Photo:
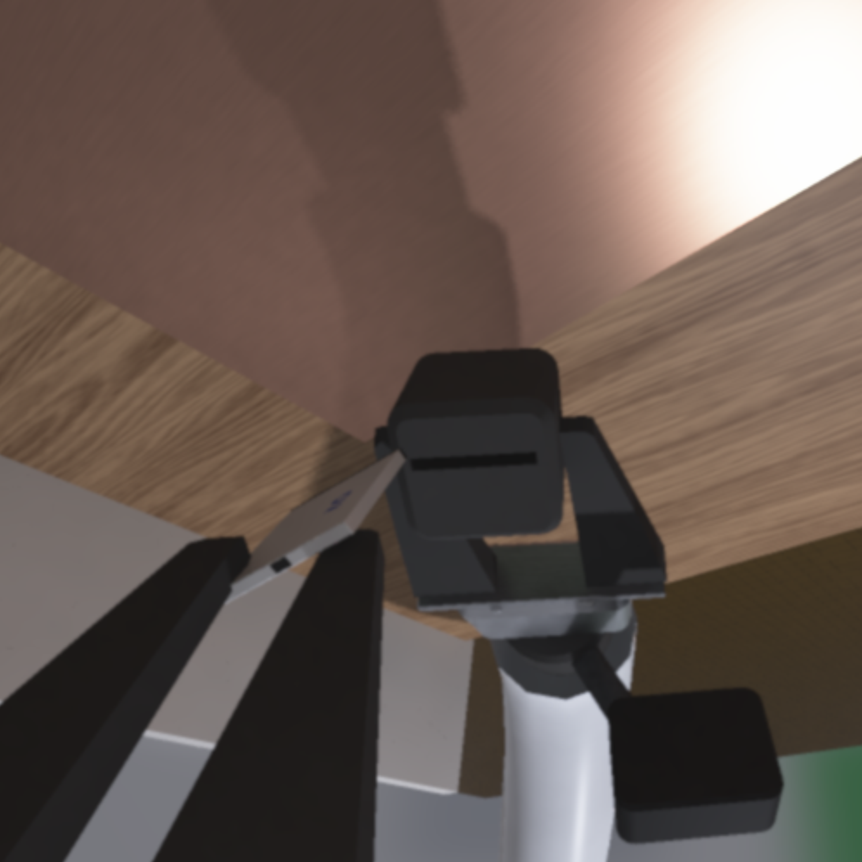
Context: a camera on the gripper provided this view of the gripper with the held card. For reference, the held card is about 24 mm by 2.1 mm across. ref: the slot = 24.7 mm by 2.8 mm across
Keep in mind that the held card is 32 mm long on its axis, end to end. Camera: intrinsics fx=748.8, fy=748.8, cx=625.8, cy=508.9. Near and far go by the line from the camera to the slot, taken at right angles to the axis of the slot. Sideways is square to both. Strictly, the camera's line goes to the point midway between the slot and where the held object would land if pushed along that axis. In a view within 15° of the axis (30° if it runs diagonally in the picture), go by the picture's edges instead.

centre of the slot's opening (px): [473, 461]
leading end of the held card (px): [349, 482]
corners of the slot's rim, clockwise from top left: [409, 458], [536, 451], [537, 464], [411, 471]
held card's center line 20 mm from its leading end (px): [310, 529]
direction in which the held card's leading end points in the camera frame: [-0.03, -0.40, 0.92]
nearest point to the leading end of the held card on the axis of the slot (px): [466, 489]
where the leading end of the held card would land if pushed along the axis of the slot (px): [364, 455]
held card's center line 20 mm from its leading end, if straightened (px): [316, 545]

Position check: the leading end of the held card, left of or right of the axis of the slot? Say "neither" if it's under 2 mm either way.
left

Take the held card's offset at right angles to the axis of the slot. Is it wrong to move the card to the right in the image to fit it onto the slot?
No

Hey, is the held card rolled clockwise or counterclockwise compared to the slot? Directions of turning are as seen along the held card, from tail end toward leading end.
counterclockwise

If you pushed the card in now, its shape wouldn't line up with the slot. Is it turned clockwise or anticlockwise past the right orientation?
It's turned anticlockwise past it.

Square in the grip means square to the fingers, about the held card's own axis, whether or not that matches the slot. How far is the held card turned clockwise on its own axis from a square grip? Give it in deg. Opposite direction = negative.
-27

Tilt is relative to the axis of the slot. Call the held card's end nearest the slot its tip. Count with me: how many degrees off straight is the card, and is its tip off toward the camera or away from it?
7 degrees, away from the camera.

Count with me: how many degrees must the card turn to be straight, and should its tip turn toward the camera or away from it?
7 degrees, toward the camera.
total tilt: 8°
